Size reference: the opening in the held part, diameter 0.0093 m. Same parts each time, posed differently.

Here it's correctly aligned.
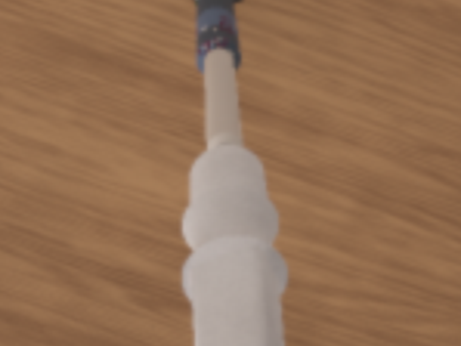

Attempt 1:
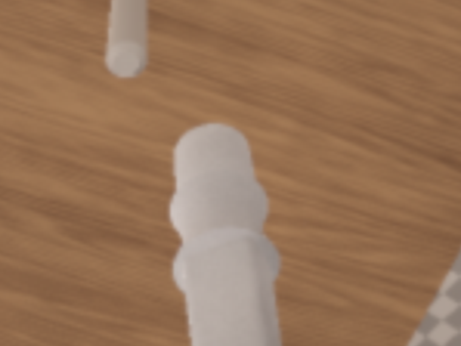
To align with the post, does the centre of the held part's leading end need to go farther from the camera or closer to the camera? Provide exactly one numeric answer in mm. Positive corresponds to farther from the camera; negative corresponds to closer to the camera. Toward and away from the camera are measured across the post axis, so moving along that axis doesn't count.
-21
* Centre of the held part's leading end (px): [212, 154]
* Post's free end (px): [126, 63]

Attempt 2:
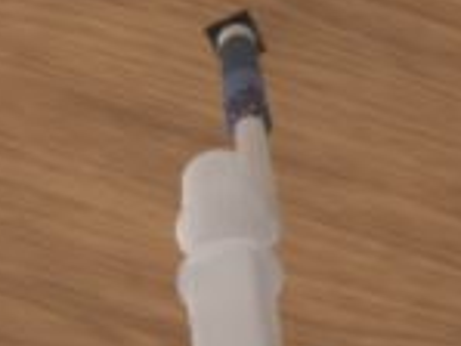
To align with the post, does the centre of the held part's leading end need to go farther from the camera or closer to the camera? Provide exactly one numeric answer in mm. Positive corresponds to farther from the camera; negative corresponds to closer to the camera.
17
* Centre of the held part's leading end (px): [219, 181]
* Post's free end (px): [265, 236]

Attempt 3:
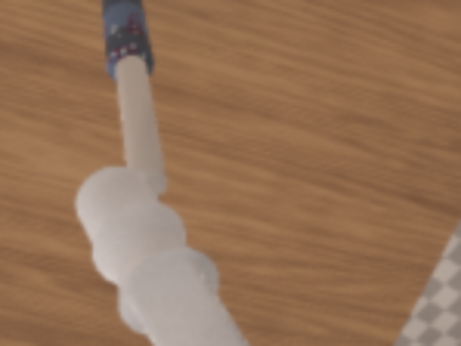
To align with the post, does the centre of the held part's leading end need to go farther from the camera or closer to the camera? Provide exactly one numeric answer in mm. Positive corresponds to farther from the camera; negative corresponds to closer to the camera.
2
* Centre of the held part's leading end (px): [112, 199]
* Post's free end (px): [149, 189]
